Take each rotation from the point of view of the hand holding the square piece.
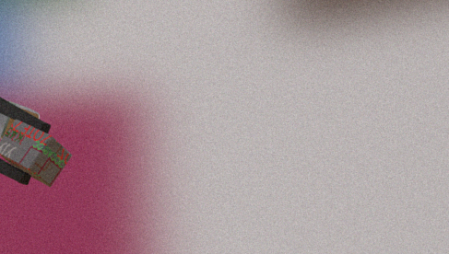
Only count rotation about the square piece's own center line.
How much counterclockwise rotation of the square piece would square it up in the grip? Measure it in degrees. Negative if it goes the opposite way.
-18

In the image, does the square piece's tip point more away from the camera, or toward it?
toward
